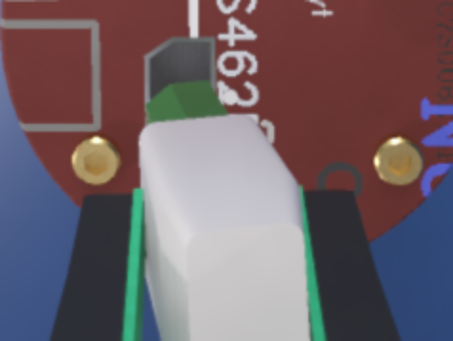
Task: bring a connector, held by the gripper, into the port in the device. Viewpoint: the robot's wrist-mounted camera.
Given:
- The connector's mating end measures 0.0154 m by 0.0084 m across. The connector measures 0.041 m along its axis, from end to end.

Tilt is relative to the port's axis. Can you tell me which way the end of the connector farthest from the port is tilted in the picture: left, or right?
Right

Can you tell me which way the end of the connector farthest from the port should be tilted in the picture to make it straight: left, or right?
Left

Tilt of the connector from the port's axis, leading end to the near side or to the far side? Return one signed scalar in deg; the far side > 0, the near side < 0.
+9

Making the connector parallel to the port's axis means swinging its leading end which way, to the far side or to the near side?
near side

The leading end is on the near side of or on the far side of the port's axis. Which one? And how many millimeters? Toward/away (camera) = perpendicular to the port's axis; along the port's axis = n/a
far side, 0.2 mm

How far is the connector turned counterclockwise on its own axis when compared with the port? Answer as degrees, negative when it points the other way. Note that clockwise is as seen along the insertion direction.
+1
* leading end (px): (179, 144)
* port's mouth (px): (180, 96)
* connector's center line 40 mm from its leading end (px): (245, 301)
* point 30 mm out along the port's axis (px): (177, 221)
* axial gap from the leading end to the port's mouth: 12.8 mm
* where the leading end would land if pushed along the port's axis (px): (180, 97)
